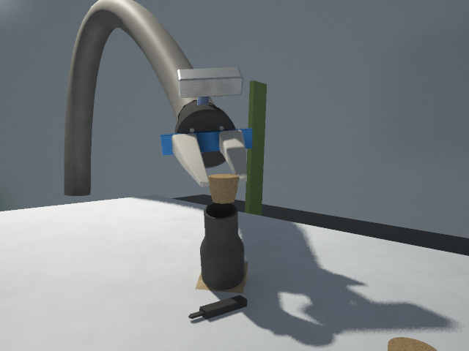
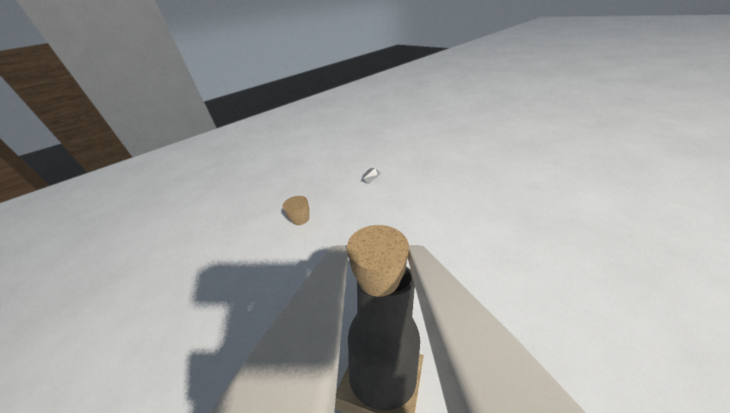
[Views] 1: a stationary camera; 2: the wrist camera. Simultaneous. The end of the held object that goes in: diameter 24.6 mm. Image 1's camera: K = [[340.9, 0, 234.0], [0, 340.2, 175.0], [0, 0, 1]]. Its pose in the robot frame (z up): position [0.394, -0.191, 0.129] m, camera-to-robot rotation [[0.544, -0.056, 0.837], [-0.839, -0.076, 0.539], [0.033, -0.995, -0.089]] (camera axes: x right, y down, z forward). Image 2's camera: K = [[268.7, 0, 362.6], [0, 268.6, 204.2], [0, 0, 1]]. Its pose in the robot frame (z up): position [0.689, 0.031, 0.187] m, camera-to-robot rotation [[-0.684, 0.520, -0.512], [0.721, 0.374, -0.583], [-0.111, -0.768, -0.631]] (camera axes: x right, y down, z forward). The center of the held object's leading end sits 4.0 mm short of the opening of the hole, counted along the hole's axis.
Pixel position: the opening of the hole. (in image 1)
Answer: [220, 210]
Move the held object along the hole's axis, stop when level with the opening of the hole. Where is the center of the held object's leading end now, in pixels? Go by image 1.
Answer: [223, 205]
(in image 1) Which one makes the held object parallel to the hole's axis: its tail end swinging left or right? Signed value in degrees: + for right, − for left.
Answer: -1
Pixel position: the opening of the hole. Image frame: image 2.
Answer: [385, 275]
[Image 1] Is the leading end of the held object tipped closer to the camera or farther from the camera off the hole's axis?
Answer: closer
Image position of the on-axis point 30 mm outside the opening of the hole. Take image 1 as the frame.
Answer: [219, 178]
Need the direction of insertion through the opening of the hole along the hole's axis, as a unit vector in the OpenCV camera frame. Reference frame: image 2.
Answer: [0.00, 0.93, 0.36]
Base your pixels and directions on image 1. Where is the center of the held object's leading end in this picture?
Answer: [223, 201]
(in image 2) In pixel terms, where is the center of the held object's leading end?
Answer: [378, 278]
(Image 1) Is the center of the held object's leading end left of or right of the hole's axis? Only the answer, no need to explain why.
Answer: right
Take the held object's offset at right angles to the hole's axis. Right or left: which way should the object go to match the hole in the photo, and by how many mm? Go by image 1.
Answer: Left, 2.8 mm
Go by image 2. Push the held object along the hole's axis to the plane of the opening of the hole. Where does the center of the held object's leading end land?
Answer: [378, 285]
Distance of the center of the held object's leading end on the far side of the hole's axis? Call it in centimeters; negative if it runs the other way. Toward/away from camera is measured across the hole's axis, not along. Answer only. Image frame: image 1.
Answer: +0.86
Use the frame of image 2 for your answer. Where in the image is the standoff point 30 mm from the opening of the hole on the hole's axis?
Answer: [387, 221]
